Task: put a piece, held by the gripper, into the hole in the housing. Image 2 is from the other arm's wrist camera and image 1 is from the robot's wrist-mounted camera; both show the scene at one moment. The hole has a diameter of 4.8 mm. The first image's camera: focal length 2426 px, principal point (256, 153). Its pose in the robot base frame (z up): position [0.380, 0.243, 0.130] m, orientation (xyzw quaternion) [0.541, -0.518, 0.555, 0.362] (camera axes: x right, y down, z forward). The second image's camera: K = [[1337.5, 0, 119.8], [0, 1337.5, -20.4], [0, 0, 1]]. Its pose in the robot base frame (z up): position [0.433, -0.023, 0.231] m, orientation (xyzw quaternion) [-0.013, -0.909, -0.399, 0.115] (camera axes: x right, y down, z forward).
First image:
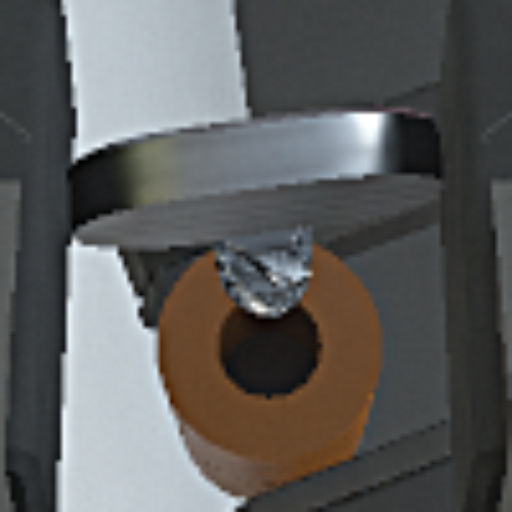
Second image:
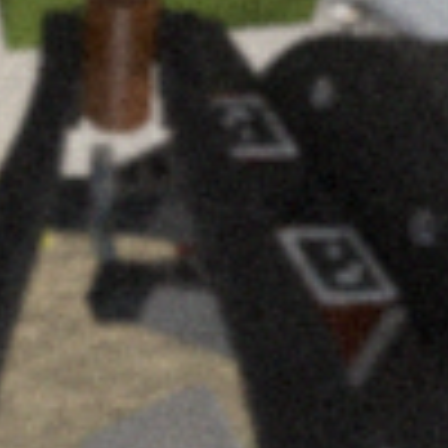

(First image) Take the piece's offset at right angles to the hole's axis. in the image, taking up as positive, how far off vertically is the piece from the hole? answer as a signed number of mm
+2.1 mm
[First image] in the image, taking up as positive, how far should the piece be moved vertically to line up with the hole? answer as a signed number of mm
-2.1 mm
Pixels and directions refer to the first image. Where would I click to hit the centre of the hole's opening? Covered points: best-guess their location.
(269, 346)
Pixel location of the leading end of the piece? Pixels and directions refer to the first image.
(265, 270)
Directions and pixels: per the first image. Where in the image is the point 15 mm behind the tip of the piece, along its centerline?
(258, 207)
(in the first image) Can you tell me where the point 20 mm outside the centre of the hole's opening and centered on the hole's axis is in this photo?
(266, 267)
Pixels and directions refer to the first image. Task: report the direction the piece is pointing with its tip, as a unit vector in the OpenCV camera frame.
[0.02, 0.20, 0.98]
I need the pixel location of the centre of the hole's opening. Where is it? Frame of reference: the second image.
(117, 110)
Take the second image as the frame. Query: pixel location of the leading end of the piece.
(102, 151)
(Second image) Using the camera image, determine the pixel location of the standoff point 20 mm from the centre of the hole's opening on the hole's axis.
(112, 202)
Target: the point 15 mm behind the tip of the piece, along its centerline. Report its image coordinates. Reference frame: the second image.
(101, 216)
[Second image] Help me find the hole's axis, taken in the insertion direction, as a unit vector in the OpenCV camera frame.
[0.04, -0.78, -0.62]
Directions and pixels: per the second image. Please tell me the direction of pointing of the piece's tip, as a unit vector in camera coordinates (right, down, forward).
[0.02, -0.77, -0.64]
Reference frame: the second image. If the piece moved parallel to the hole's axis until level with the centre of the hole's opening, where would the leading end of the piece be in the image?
(103, 112)
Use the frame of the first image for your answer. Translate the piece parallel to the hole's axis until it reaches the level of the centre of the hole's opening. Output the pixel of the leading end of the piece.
(266, 301)
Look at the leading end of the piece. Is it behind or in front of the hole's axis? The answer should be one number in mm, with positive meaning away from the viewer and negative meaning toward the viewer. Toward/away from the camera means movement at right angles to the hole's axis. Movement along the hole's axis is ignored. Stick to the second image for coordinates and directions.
-0.7
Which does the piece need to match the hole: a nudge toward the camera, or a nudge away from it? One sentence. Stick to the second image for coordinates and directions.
It needs a nudge away from the camera.
